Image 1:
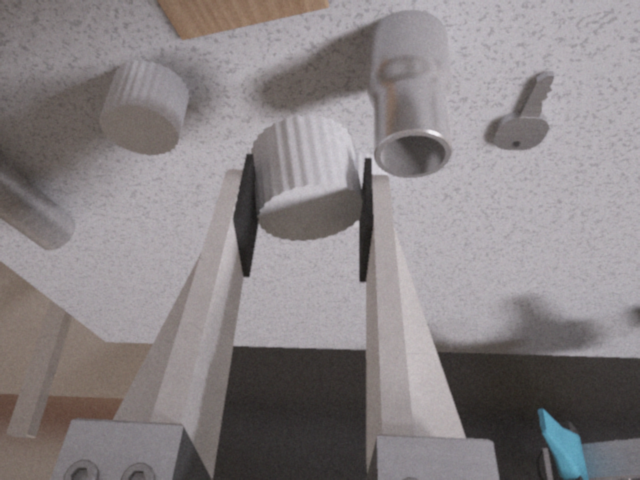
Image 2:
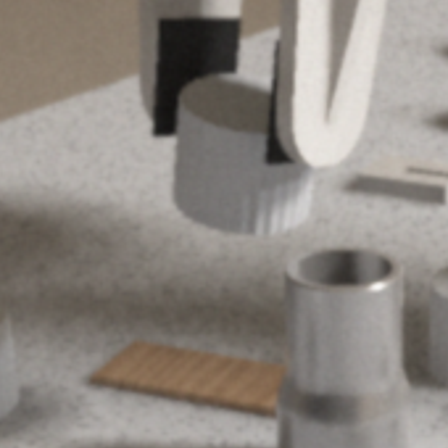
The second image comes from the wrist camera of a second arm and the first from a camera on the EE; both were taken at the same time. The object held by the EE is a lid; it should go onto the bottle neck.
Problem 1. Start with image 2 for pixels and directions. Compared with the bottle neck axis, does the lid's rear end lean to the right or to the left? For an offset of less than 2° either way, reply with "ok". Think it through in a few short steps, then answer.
Leading end at [240, 201]
20 mm back along its center line: [250, 107]
If it were straight, that would be at [237, 101]
The difference has a component of 13.6 px to the right
At about 5.19 px/mm, that's 13.6 / 5.19 = 2.6 mm
Its rear end leans asin(2.6 / 20) = 7° that way, so its leading end points to the left
=> right
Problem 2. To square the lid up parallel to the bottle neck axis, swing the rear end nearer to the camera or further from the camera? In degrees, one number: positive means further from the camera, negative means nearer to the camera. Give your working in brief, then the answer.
If it were straight, the lid would be seen about 71° from end-on
It's seen about 63° from end-on
Its rear end leans 71 - 63 = 8° nearer to the camera, so its leading end points further from the camera
=> 8
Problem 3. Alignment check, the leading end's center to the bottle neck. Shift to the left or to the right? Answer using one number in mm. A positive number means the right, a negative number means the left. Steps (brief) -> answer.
Leading end at [240, 201], bottle neck at [343, 267]
Gap along the axis ≈ 4.4 mm
Pushed straight on, it lands at [241, 222]
Its miss has a component of 100.8 px to the left
Scale that way ≈ 5.15 px/mm
Offset = 100.8 / 5.15 = 19.6 mm
=> 19.6
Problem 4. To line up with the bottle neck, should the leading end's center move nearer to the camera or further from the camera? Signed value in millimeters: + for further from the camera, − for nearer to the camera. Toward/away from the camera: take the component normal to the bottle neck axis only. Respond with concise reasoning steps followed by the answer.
Image 2: leading end at [240, 201], bottle neck at [343, 267]
Image 1: leading end at [301, 149], bottle neck at [412, 156]
Let g be the gap along the axis, d the offset away from image 2's camera, and s the offset to the right in image 2
s ≈ -19.6 mm
In image 2 it looks 13.2 mm out along the axis: 0.93 g + 0.37 d + 0.01 s = 13.2
In image 1 it looks -4.1 mm out along the axis: 0.79 g - 0.53 d - 0.31 s = -4.1
Solving: g = 4.2 mm, d = 25.5 mm
=> -25.5
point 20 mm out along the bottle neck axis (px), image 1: [416, 215]
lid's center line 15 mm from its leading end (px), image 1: [308, 195]
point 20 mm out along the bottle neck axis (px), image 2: [343, 163]
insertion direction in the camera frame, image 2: [0.03, 0.86, 0.51]
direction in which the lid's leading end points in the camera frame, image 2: [-0.10, 0.78, 0.62]
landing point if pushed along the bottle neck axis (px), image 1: [302, 137]
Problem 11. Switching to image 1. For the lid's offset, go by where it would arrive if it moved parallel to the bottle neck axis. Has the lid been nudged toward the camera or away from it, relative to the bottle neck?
Toward it
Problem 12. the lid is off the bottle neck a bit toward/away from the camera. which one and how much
toward, 8.4 mm
